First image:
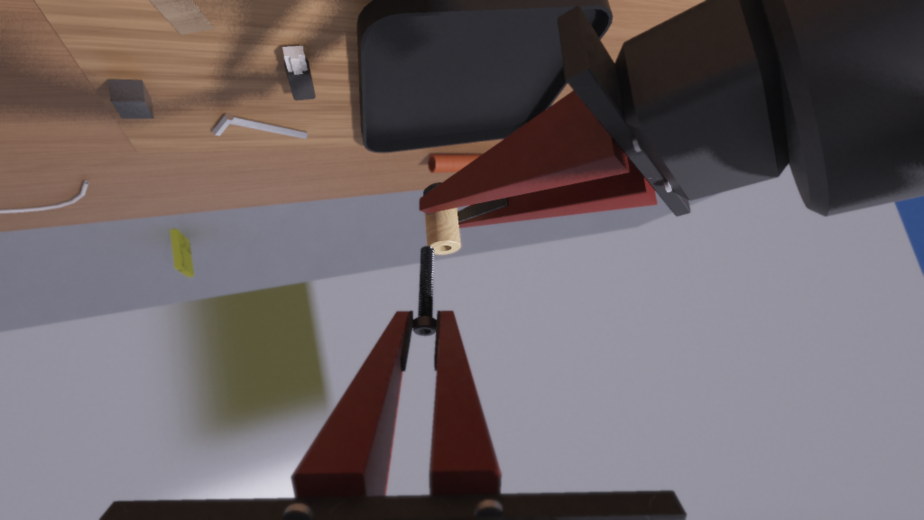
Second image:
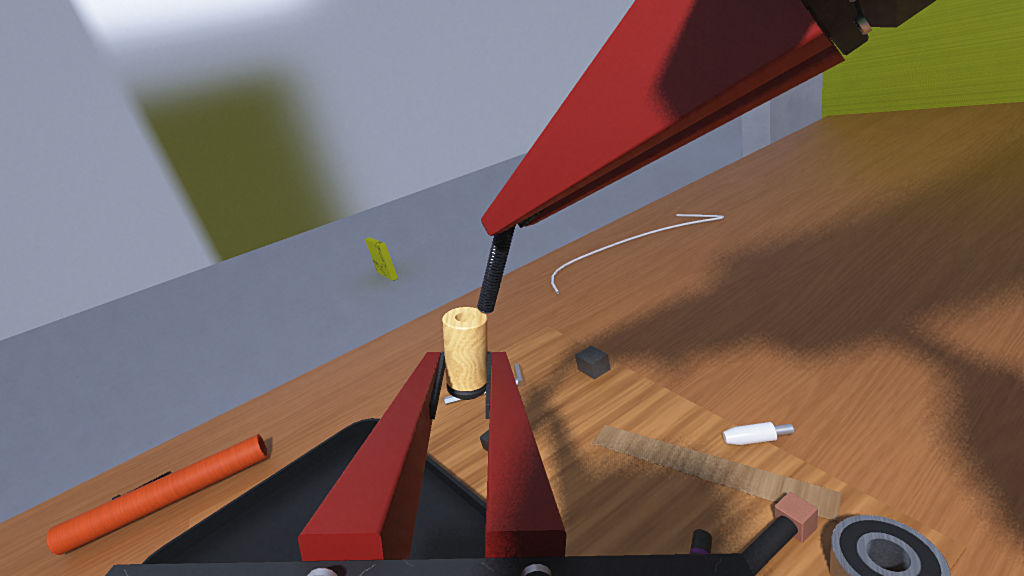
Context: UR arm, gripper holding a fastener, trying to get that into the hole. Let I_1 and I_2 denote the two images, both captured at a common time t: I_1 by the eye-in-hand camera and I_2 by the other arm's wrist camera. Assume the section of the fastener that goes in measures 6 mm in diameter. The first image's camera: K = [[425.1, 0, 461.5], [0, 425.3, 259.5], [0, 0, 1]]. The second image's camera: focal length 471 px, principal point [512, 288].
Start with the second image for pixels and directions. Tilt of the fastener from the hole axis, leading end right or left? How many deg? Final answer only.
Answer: left, 12°

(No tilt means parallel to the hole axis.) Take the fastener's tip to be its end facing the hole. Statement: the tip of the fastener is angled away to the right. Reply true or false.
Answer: false

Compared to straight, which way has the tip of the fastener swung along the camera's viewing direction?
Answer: Away from the camera

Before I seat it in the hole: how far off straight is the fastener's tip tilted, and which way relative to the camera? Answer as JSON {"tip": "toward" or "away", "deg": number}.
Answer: {"tip": "away", "deg": 5}

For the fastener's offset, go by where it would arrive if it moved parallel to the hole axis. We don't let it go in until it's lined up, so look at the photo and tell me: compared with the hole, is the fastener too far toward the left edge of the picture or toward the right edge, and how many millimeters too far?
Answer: Toward the right edge, 6.8 mm

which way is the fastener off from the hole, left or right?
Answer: right
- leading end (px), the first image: [427, 249]
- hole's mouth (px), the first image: [444, 248]
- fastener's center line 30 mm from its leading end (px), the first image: [425, 312]
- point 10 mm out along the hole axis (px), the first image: [446, 269]
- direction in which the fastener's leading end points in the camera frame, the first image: [-0.02, -0.83, 0.55]
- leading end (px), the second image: [485, 308]
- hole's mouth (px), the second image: [465, 316]
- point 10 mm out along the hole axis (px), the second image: [464, 289]
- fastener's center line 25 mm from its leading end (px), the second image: [501, 242]
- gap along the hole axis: 1.0 mm
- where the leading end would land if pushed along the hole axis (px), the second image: [485, 311]
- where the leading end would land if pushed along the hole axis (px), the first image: [427, 247]

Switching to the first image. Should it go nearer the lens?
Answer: No
